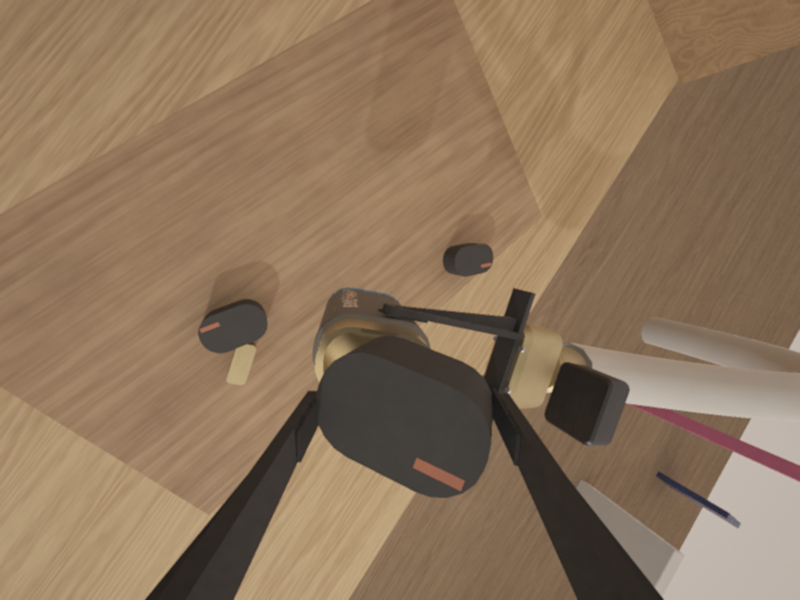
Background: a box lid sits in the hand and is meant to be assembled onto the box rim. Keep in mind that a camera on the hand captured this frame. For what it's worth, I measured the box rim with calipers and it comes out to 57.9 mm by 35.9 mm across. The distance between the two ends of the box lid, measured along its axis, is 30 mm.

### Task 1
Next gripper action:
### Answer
Swing the box lid's back end 23.1 degrees right and 13.0 degrees away from the camera, pivoting on its leading end. Roll it 5.4 degrees counterclockwise, as seen from its back end. Shift the box lid 13.8 mm left and 6.2 mm toward the camera. Then slide it straight on.
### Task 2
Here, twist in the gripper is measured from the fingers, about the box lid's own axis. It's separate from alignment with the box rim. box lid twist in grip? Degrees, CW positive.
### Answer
+17.3°
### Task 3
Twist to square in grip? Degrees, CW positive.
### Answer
-17.3°
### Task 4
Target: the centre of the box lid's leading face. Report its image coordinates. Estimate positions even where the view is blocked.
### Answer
(417, 391)
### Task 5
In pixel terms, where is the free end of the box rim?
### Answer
(376, 366)
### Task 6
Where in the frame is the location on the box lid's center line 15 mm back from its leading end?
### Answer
(408, 406)
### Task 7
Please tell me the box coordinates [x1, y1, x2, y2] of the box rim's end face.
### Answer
[315, 327, 433, 403]
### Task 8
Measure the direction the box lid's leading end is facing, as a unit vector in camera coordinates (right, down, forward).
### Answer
[0.28, -0.10, 0.96]
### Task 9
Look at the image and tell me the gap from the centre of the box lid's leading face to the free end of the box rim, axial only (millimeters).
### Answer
26.3
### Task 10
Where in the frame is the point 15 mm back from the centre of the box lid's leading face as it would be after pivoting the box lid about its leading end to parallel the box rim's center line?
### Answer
(426, 410)
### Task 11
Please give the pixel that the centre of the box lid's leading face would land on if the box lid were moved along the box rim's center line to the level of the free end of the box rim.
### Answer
(406, 368)
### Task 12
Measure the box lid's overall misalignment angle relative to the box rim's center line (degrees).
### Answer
26.3
